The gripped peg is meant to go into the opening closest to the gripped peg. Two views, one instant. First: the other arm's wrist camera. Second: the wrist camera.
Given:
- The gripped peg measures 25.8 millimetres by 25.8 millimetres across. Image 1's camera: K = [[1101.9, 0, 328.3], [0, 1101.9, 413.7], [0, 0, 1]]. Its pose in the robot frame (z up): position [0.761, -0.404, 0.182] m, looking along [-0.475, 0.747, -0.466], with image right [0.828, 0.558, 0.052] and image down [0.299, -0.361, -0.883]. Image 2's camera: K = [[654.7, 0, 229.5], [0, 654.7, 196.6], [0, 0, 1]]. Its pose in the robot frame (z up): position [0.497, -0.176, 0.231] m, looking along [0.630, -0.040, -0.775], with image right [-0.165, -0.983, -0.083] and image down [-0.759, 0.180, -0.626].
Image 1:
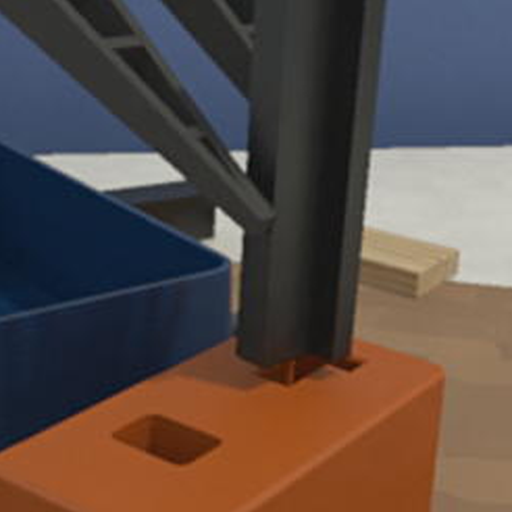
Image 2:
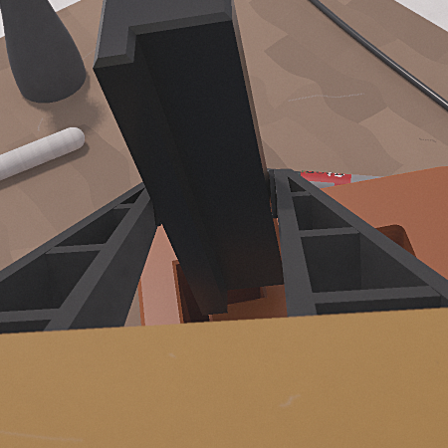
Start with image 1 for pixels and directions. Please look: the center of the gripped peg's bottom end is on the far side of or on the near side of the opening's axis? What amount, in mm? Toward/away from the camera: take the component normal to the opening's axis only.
6.6 mm to the near side
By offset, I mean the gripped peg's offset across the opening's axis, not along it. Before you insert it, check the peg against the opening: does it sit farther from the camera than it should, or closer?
Closer
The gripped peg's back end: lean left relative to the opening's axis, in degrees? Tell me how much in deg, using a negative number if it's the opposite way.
-2.0
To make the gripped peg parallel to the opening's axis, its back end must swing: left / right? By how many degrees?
2.0° left
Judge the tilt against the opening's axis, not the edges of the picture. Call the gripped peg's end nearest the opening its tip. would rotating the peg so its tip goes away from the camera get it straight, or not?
yes
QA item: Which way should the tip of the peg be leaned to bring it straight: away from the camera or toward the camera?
The tip should be leaned 4.9° away from the camera.
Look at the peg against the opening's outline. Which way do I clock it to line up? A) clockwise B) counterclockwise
B
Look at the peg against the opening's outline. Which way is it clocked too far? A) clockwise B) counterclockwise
A
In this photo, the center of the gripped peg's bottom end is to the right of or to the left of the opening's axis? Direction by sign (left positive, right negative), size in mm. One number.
4.5
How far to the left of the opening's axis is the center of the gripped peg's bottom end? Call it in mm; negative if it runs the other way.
4.5
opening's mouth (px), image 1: (299, 363)
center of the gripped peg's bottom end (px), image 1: (283, 355)
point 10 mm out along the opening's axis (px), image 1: (301, 330)
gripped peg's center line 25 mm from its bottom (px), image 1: (290, 265)
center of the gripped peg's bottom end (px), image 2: (244, 275)
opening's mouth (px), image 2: (220, 289)
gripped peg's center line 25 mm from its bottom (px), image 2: (230, 231)
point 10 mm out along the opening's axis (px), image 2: (217, 272)
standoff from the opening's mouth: 5.3 mm
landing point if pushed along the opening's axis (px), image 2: (245, 284)
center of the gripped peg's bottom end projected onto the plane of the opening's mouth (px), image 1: (282, 373)
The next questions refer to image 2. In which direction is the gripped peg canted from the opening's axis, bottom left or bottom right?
right
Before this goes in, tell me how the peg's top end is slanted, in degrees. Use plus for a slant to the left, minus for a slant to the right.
+5.1°
